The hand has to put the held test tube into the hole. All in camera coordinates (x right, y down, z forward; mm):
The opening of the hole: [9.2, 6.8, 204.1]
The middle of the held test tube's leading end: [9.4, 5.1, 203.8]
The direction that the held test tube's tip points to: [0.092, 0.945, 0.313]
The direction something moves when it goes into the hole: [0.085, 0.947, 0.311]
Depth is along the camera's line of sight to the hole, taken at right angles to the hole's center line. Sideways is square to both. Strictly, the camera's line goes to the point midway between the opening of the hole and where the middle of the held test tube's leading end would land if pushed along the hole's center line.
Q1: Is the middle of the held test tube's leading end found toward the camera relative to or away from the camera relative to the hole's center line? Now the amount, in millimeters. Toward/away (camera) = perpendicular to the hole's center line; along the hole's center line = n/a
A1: Away, 0.3 mm

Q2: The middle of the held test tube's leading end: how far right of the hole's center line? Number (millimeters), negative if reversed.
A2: 0.3

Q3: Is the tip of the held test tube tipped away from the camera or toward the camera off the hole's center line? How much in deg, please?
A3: 0°
